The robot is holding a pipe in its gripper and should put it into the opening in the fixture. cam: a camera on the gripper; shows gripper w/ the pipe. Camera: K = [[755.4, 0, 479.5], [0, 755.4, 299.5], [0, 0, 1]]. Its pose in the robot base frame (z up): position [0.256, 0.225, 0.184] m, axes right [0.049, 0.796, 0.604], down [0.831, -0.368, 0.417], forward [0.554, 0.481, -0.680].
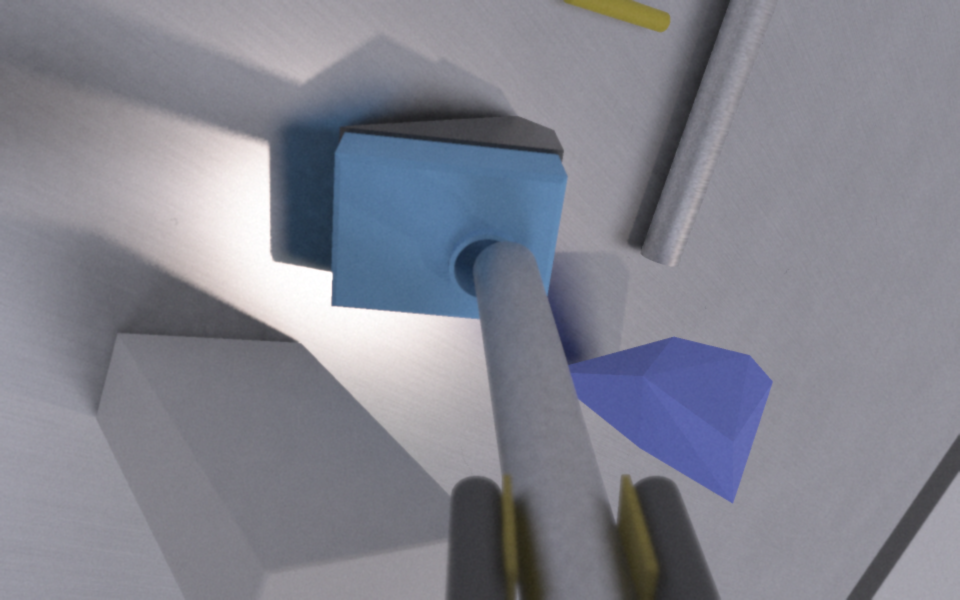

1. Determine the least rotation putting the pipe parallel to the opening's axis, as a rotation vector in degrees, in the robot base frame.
[2, -3, -2]
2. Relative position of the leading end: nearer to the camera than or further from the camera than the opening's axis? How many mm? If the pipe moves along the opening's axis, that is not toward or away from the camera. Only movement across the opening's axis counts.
1.5 mm nearer
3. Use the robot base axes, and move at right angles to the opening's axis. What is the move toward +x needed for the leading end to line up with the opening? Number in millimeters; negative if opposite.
1.8
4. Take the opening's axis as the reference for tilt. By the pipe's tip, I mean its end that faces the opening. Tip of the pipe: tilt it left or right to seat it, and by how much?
Right by 2°
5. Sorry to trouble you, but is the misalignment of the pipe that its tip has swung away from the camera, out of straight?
No
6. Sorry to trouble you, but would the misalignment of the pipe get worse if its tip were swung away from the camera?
No
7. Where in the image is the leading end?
[505, 270]
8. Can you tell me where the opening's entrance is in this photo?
[486, 269]
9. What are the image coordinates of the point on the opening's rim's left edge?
[454, 273]
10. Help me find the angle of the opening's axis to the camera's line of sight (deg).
25
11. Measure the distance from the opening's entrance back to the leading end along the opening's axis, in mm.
5.3
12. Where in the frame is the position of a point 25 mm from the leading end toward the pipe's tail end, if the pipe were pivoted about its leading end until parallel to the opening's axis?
[512, 315]
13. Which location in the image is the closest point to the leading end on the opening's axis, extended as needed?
[487, 277]
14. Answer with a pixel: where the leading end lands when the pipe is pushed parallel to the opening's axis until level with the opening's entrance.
[504, 262]
